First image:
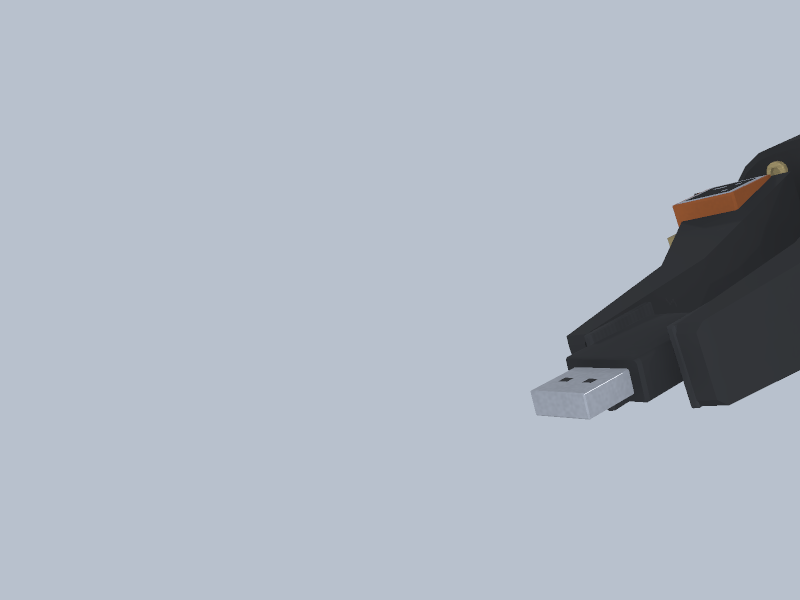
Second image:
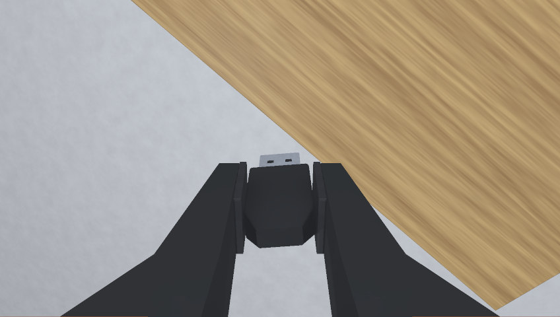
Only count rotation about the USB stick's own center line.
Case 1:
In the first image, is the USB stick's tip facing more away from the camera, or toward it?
Toward
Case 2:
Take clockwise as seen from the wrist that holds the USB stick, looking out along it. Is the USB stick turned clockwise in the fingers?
No
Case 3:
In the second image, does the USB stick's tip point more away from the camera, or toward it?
Away
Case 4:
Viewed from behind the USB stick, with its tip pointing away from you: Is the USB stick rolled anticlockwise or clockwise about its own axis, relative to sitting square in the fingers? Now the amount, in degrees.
Anticlockwise, 4.8 degrees
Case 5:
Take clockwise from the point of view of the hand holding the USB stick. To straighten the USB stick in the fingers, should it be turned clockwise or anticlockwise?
Clockwise
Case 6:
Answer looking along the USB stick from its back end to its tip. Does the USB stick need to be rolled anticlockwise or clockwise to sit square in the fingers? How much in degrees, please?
Clockwise, 4.8 degrees
